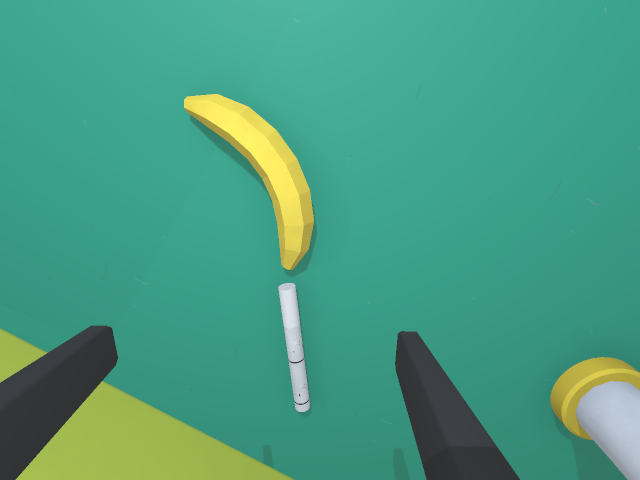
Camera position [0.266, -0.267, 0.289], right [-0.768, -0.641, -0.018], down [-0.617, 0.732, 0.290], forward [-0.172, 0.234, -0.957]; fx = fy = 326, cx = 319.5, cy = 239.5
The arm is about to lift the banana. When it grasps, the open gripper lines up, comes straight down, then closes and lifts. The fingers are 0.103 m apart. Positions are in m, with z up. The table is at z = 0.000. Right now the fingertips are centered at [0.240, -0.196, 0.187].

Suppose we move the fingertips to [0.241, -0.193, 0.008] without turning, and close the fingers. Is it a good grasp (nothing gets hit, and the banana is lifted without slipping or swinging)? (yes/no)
yes

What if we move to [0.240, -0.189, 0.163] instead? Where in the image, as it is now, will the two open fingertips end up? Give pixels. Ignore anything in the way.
[140, 321] and [374, 326]

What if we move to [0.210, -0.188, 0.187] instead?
[172, 399] and [439, 405]

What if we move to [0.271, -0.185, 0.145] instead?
[101, 271] and [315, 275]

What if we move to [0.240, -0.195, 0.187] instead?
[115, 346] and [395, 351]
